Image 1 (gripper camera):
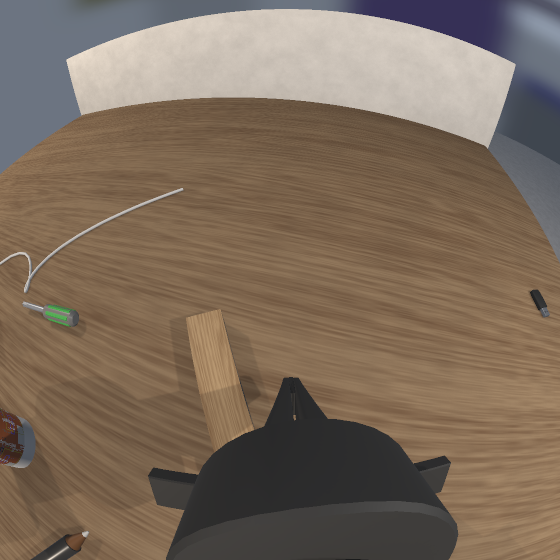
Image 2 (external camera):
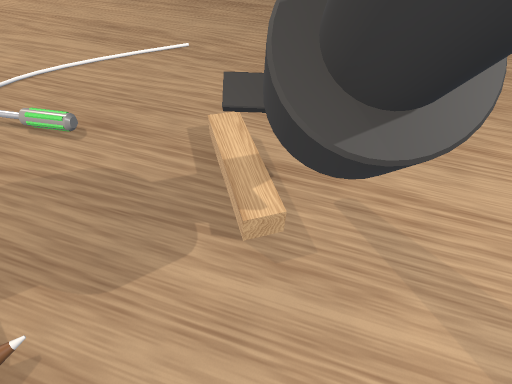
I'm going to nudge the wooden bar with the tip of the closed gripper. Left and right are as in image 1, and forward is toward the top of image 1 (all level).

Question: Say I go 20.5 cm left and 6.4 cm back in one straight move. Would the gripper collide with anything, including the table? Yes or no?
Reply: No
